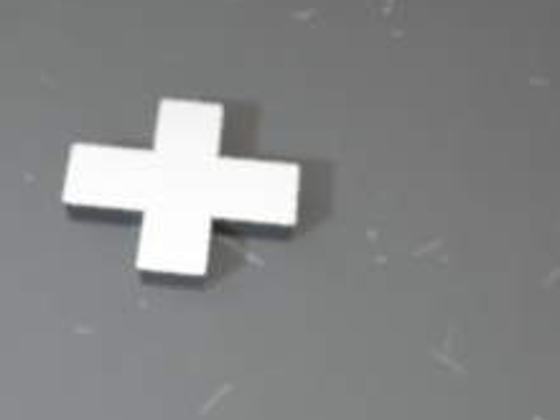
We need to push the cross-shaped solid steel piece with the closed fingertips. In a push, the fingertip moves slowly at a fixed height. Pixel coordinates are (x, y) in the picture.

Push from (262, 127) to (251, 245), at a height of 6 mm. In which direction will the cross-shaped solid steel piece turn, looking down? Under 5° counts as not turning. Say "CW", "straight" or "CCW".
CW
